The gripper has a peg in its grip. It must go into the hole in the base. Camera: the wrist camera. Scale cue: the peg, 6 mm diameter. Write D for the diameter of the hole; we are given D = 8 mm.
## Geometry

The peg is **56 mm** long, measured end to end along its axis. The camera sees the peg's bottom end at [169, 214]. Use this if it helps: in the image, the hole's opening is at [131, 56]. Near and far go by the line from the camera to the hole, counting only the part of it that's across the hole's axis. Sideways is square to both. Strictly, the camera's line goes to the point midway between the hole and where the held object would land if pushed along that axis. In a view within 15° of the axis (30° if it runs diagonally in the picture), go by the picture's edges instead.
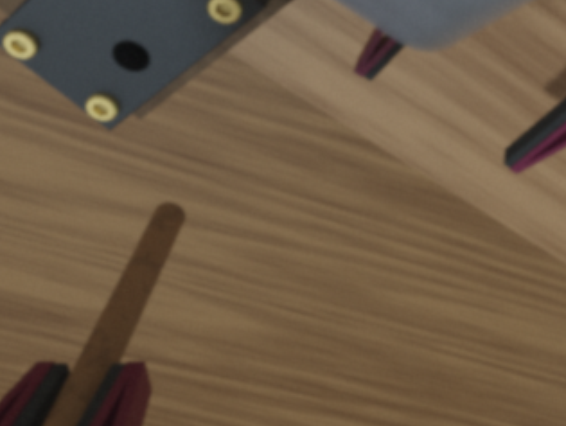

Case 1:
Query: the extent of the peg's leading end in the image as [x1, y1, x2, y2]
[154, 202, 185, 227]

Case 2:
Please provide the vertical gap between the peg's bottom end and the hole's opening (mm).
28

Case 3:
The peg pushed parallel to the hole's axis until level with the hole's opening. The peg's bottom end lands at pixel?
[214, 128]

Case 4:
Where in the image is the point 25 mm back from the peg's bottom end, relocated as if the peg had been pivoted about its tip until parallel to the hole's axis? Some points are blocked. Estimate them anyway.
[118, 314]

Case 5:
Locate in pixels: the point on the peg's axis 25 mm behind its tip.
[128, 300]

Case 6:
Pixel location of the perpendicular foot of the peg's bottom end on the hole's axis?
[71, 137]

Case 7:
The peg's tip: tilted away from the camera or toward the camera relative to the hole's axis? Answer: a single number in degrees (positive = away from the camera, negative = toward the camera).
9

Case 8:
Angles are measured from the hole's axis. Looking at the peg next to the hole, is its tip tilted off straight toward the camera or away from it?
Its tip is tilted off away from the camera.

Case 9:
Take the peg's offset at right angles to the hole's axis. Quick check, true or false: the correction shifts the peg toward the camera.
True

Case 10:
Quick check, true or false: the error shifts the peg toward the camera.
False
